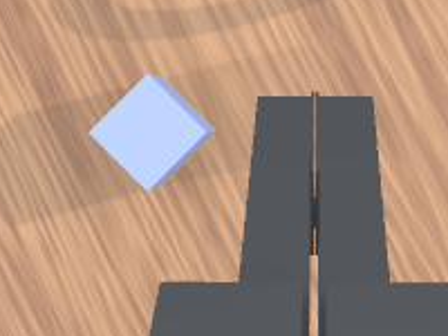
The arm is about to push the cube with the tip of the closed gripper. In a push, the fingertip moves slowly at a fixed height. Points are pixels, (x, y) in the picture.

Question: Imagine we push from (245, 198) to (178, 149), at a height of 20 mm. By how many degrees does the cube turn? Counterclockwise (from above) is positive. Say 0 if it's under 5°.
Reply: 0
